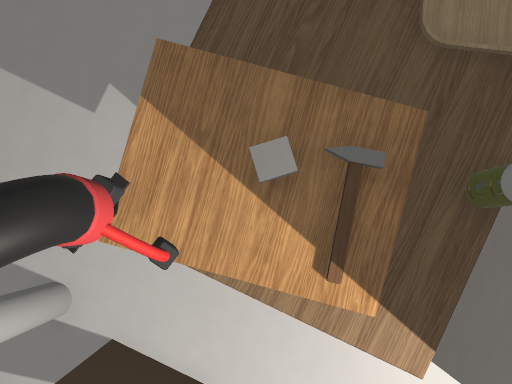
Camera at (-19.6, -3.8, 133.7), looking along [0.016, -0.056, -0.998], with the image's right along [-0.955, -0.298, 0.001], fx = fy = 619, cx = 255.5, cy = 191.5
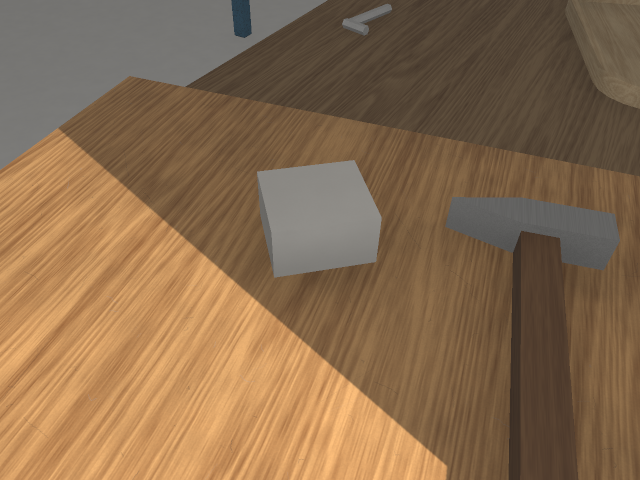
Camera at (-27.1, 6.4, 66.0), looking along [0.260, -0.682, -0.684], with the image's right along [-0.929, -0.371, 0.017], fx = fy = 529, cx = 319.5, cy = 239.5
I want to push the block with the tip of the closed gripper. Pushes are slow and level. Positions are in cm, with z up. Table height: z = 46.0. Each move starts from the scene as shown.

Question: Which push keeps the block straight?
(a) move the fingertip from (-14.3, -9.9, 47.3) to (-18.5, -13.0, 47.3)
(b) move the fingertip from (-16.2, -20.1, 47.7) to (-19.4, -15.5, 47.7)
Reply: (a)

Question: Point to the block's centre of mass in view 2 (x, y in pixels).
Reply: (315, 216)

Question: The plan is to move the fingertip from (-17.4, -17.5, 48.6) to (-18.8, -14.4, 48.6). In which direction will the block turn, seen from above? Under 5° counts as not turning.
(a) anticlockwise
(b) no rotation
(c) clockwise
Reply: b

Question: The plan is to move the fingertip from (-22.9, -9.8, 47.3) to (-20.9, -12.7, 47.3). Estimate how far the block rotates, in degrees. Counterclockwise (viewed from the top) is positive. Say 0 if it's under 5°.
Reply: 16

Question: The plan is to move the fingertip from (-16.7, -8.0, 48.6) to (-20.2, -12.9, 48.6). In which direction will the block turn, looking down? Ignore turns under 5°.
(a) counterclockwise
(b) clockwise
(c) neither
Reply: a

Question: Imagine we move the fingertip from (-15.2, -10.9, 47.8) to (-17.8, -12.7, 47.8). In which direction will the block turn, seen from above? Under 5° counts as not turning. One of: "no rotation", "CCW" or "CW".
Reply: no rotation
